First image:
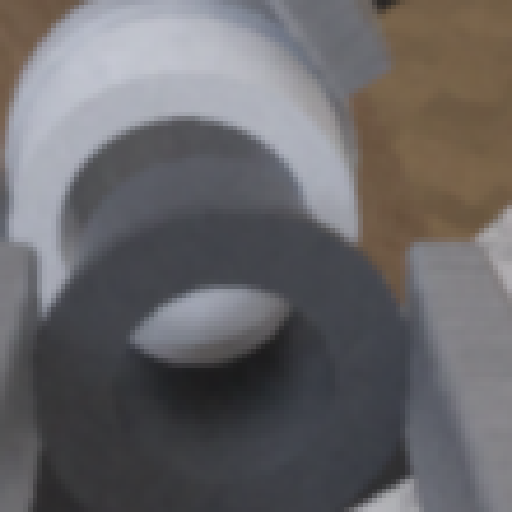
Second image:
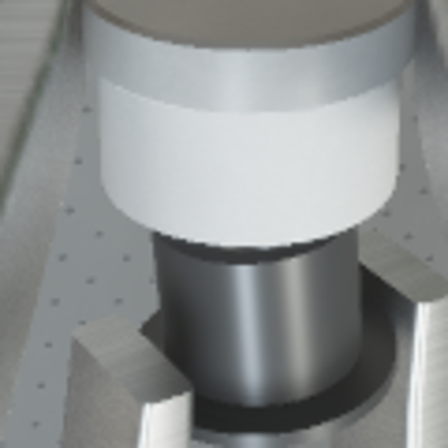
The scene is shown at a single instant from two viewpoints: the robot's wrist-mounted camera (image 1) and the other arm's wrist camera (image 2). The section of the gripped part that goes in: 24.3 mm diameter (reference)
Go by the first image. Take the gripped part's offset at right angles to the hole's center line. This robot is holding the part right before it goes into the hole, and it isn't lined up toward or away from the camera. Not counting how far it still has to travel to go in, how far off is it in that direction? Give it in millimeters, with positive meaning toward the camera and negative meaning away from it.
-1.4 mm
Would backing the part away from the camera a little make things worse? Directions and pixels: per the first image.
Yes
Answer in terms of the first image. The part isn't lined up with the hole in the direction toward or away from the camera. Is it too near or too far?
Too far
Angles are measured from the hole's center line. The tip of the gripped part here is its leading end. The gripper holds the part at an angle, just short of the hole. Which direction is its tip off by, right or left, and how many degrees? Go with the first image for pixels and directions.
Left, 4 degrees
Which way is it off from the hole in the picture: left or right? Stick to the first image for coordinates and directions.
Right
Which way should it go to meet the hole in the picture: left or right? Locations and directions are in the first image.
Left
